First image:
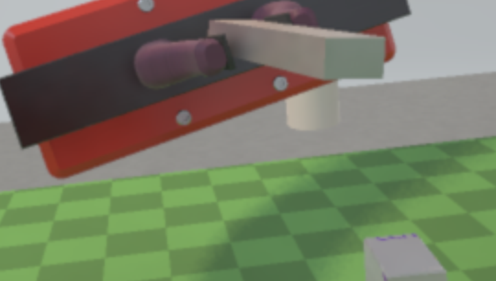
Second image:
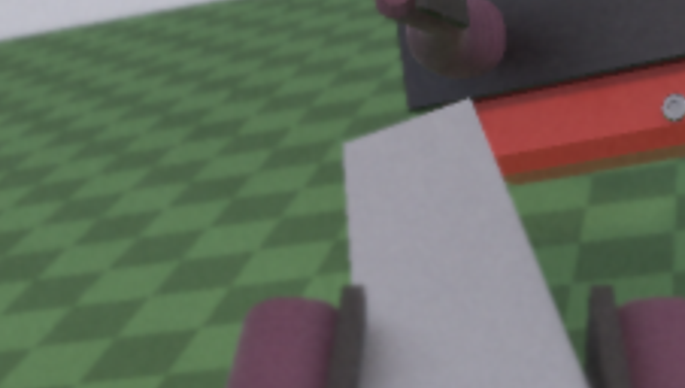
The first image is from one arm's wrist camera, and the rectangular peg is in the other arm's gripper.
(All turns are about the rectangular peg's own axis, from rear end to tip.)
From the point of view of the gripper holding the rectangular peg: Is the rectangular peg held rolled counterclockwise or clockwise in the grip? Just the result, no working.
counterclockwise

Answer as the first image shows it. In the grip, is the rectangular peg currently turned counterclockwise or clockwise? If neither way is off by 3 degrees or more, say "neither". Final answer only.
clockwise
